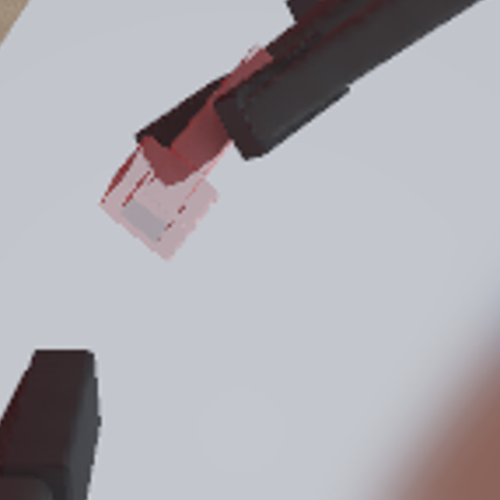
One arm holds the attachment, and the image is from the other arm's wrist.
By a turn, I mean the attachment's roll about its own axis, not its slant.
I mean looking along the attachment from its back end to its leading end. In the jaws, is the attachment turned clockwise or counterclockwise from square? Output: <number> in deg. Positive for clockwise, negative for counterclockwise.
+20
